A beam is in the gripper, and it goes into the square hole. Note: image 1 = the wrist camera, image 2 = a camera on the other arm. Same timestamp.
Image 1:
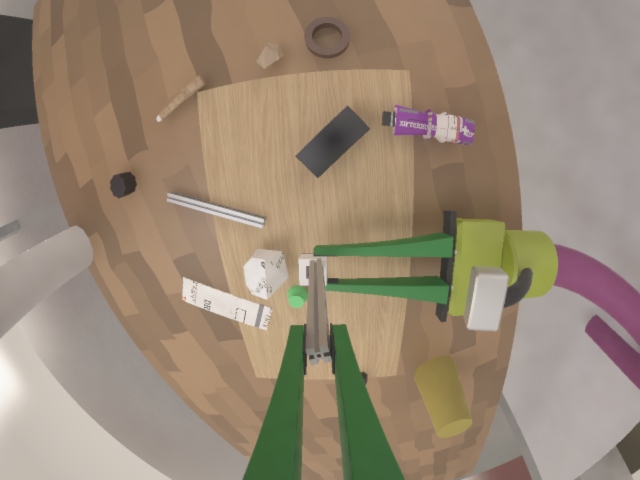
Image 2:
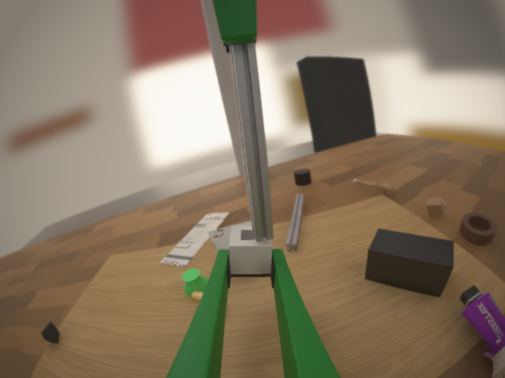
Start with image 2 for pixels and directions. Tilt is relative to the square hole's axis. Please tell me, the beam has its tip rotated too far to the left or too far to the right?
Too far to the right.
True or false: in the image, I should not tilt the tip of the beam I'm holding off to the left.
False
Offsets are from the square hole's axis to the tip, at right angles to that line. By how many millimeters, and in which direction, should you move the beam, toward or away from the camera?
3.4 mm away from the camera
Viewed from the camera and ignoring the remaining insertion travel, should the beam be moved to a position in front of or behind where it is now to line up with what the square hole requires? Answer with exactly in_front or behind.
behind
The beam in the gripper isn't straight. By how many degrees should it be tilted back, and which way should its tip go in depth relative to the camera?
5°, tip toward the camera
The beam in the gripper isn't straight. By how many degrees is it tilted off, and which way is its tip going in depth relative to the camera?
5°, tip away from the camera
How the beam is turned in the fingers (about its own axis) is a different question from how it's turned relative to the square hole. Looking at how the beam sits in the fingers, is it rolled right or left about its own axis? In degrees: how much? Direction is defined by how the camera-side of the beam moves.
Right, 12 deg
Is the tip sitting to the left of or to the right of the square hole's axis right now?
Right
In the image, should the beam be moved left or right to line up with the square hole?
Left
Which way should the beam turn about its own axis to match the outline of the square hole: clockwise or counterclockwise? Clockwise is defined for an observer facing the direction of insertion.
Clockwise
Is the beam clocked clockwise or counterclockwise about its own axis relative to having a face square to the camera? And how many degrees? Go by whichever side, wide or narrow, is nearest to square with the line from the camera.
Unclear from this view: probably between 7 deg clockwise and 21 deg counterclockwise. A closer look or another angle would help.
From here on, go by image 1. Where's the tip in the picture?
(316, 264)
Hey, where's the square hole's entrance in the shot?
(312, 272)
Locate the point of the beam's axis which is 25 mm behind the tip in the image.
(316, 276)
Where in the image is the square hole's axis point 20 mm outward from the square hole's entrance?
(310, 279)
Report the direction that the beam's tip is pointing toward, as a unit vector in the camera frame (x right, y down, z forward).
[-0.02, -0.26, 0.97]
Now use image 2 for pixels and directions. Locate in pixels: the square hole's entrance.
(250, 234)
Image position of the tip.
(262, 235)
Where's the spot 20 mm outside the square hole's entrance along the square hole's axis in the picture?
(250, 204)
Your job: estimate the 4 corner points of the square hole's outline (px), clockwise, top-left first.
(241, 230), (259, 229), (260, 239), (240, 240)
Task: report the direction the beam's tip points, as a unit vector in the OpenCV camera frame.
[0.11, 0.91, 0.39]
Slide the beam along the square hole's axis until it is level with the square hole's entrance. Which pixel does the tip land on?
(262, 237)
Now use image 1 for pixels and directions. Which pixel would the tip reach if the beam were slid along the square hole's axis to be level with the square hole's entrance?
(316, 264)
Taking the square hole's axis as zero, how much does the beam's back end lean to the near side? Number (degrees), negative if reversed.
-5
